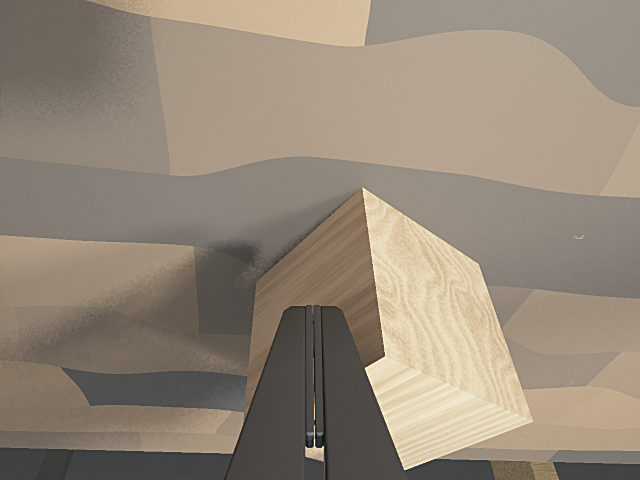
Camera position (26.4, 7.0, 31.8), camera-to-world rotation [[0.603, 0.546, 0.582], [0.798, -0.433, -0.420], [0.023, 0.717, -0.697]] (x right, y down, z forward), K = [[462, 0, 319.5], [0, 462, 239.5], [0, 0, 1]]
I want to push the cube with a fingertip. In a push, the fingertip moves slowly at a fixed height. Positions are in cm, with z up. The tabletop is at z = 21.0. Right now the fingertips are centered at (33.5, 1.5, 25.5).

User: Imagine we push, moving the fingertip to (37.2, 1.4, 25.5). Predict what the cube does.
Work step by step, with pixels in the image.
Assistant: The push goes from (312, 313) to (390, 373).
In the image, it goes mostly right.
The center of mass is at (374, 341). Projected to the push's height, it's at (379, 388).
The push's line passes above the center of mass.
Pushing right, above the center of mass, turns it clockwise.
Answer: It slides, and turns clockwise by about 25° (seen from above).
